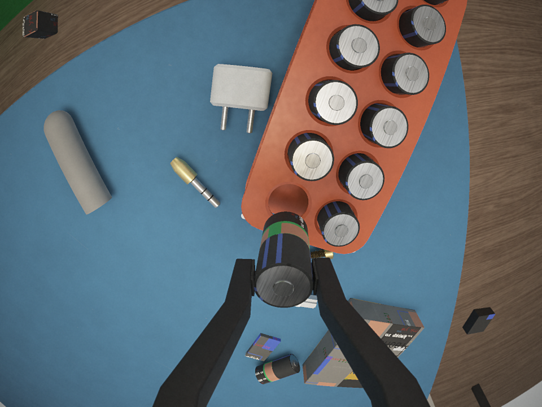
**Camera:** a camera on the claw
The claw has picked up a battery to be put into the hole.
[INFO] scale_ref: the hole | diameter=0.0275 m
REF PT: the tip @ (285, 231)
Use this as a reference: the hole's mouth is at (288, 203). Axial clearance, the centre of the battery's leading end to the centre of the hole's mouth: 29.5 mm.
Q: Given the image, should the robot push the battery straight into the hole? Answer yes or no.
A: No. Swing the battery's rear end 4° right, pivoting on its tip. Move the battery 4.1 mm right and 4.1 mm closer to the camera. Then guide it straight in.
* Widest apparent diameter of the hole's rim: 41 px
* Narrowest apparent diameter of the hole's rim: 37 px
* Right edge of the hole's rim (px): (308, 201)
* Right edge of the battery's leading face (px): (307, 229)
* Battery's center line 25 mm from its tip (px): (284, 255)
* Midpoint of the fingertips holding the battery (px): (283, 267)
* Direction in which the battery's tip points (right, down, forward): [0.06, -0.40, 0.92]
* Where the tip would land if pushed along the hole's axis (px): (283, 210)
